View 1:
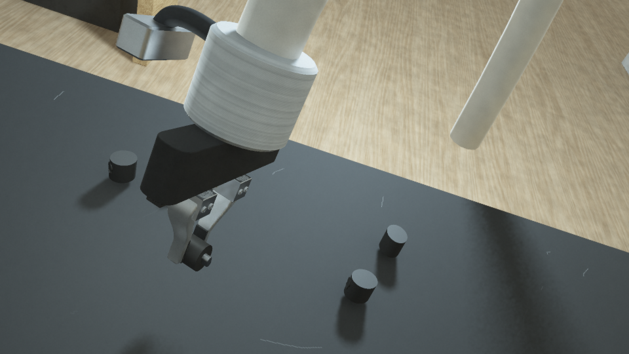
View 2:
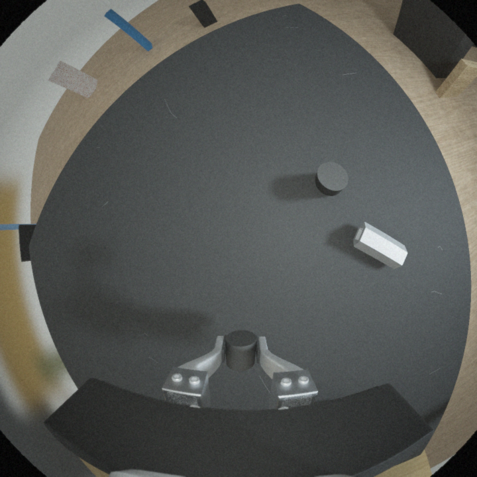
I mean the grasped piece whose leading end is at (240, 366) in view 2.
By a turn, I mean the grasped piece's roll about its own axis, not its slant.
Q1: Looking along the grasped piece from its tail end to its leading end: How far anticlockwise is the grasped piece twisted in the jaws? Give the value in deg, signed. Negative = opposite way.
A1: -17
